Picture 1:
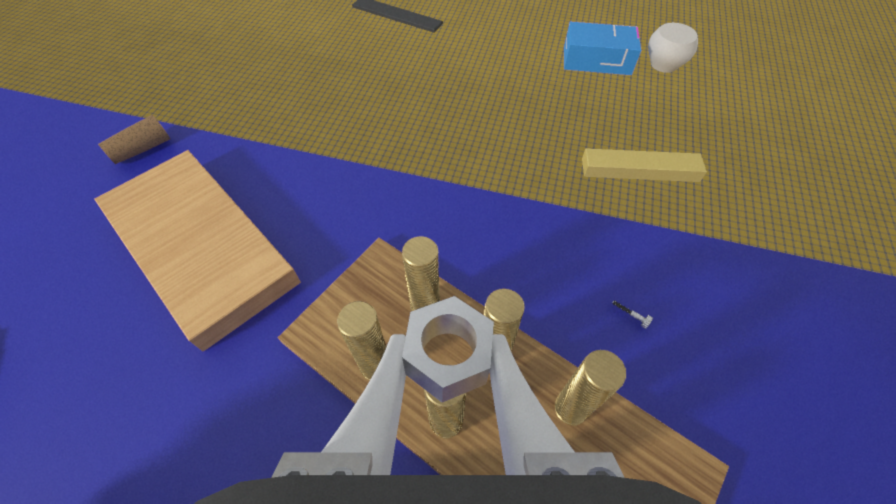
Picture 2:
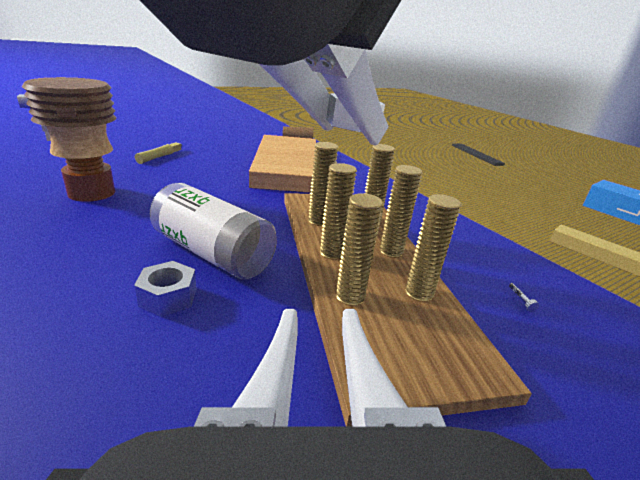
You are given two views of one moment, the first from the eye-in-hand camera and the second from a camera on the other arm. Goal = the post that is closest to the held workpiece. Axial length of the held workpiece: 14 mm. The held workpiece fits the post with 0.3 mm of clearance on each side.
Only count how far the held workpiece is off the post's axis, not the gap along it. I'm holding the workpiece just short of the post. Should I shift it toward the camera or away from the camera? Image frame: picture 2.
I should shift it toward the camera.
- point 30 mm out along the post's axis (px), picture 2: [350, 111]
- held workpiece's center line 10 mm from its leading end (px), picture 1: [448, 344]
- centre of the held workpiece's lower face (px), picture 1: [447, 357]
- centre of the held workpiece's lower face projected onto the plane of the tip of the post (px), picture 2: [346, 167]
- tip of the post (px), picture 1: [445, 384]
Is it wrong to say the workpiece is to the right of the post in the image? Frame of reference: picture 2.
No
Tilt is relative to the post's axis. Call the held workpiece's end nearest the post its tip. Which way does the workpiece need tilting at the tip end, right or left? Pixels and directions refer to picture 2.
Right
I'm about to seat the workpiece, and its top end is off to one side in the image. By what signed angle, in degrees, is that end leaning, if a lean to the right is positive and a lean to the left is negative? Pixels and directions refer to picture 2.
3.0°
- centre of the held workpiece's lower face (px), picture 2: [352, 125]
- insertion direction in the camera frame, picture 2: [-0.09, 0.87, 0.49]
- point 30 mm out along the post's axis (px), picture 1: [444, 355]
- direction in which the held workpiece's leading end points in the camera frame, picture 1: [-0.03, 0.59, 0.81]
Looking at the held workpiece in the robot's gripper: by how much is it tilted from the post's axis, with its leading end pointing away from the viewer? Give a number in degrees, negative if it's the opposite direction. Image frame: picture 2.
-1.3
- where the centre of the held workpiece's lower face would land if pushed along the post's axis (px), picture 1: [447, 379]
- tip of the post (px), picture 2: [343, 167]
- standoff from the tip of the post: 22.9 mm
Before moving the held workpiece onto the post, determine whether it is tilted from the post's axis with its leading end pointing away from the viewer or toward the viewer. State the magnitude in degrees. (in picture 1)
2.8° toward
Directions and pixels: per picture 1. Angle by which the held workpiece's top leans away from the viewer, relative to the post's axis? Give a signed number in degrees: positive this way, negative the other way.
2.8
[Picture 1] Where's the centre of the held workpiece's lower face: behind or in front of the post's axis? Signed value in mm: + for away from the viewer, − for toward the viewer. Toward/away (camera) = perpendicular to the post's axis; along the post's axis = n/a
1.9
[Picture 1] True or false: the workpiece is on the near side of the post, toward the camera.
False
